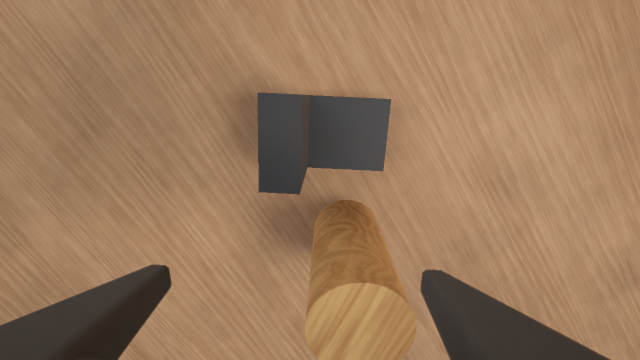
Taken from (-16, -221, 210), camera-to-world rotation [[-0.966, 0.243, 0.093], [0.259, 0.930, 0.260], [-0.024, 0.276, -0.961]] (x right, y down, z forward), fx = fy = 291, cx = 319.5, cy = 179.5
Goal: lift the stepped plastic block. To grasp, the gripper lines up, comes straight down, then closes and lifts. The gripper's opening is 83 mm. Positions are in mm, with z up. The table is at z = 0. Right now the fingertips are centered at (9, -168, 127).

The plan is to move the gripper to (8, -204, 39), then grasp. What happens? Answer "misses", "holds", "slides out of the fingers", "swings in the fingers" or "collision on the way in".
holds
